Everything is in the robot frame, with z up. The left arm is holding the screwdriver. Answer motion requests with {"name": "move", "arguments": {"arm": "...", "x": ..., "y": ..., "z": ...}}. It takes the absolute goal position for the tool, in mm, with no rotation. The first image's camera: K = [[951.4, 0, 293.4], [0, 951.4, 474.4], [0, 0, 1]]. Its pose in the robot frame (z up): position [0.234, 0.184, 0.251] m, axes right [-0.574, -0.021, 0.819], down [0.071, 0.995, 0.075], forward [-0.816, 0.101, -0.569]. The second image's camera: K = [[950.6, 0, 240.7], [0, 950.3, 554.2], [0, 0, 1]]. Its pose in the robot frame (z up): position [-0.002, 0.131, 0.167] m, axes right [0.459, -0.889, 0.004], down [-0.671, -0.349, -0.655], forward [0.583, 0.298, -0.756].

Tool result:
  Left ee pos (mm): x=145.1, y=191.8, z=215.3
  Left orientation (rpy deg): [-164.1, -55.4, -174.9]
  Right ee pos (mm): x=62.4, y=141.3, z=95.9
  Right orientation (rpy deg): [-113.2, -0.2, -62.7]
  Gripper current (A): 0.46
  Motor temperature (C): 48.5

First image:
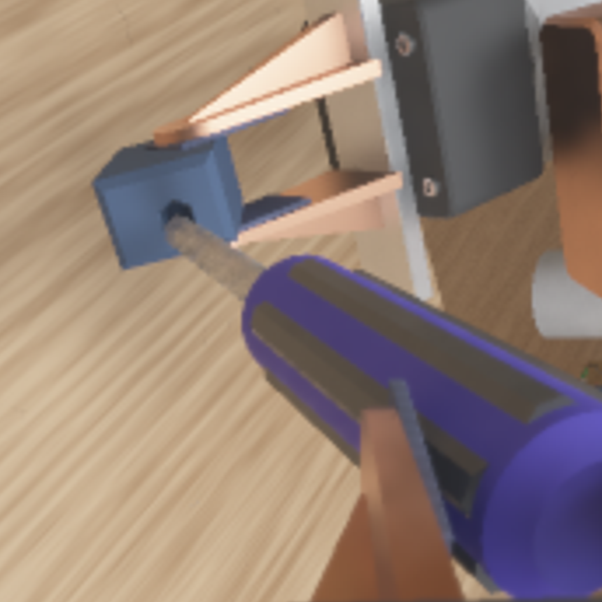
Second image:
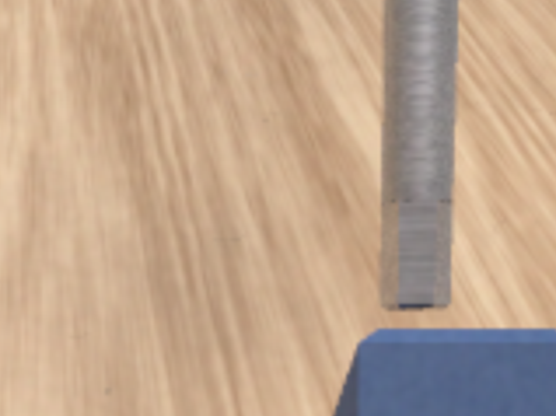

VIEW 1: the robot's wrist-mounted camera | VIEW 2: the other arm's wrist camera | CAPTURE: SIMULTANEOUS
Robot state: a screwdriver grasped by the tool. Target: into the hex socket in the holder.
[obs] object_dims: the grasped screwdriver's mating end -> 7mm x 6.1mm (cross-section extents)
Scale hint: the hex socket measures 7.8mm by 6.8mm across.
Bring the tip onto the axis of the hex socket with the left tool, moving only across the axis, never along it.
{"name": "move", "arguments": {"arm": "left", "x": 146.0, "y": 190.5, "z": 215.0}}
